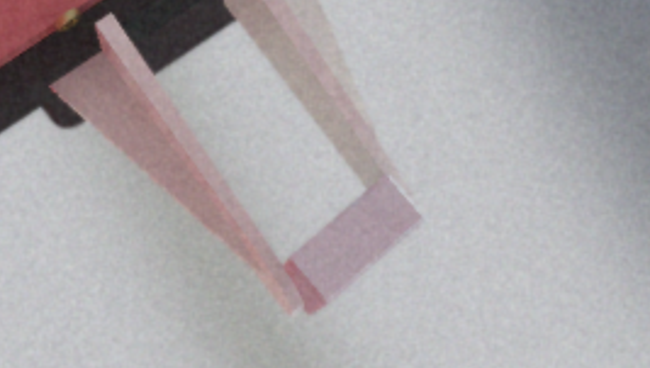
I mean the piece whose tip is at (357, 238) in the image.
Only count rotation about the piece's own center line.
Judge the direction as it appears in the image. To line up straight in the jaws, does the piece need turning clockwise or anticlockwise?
Clockwise
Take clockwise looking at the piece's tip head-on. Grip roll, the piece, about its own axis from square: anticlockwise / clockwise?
Anticlockwise
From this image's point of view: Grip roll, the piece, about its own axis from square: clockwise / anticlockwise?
Anticlockwise
